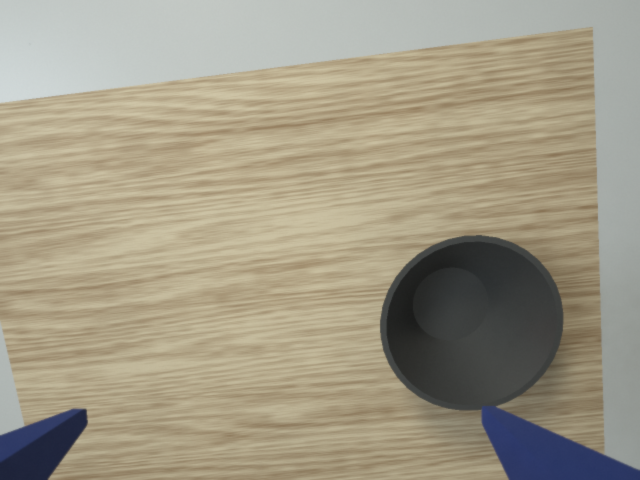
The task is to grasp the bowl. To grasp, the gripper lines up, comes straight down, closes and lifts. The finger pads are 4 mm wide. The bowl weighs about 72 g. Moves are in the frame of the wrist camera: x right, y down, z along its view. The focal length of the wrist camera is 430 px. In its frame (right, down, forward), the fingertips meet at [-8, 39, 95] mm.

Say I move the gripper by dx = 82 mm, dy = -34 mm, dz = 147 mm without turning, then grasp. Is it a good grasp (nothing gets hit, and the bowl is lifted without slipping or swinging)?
No

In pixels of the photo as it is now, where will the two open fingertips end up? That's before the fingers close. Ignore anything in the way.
[374, 248] and [530, 246]

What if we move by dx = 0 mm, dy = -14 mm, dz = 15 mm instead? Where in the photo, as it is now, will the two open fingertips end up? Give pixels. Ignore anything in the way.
[117, 336] and [458, 333]

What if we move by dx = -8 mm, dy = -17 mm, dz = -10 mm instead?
[18, 349] and [457, 345]

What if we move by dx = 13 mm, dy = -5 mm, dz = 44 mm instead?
[201, 343] and [470, 341]

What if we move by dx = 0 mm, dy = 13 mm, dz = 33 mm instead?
[147, 412] and [439, 410]

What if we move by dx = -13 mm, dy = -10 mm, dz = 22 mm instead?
[82, 345] and [401, 343]

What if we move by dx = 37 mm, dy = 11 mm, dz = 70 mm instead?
[280, 370] and [508, 368]
